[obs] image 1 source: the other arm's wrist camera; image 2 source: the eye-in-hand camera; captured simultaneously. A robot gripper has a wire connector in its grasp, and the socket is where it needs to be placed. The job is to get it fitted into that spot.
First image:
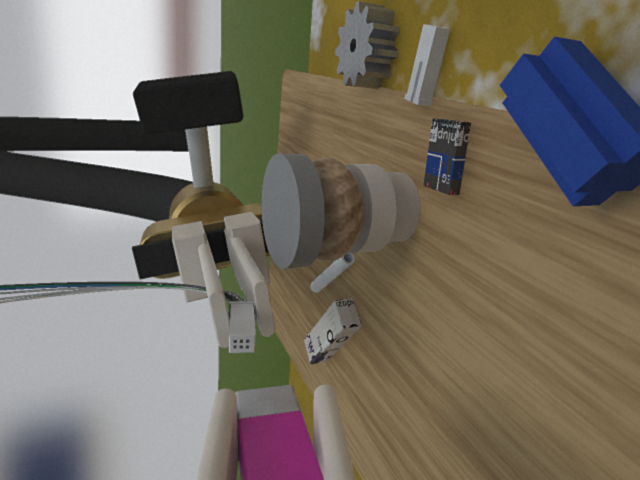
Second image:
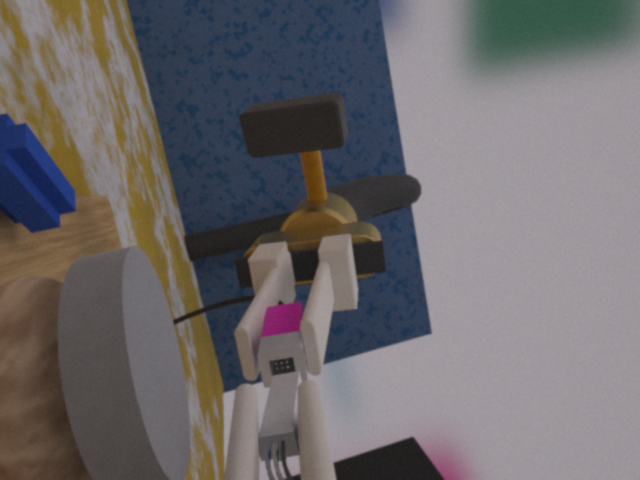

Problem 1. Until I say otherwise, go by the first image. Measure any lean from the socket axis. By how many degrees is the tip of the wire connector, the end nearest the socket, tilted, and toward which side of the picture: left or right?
4° to the left
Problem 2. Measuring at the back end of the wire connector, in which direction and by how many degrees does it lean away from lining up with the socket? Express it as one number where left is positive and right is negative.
-4°
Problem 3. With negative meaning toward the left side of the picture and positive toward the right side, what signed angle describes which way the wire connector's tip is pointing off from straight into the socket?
-4°
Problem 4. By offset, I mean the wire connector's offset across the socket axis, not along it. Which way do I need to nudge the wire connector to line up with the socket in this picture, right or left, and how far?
Right, 3.0 mm
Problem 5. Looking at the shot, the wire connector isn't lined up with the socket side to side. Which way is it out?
Left
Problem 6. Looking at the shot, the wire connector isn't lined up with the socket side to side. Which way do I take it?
Right
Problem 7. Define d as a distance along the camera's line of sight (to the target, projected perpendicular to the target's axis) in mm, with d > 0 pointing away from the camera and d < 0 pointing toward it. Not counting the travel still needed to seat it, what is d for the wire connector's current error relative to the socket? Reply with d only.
-9.4
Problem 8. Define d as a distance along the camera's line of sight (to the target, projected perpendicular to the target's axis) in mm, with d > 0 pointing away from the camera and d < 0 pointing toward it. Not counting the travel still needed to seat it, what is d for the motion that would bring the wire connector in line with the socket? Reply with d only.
9.4
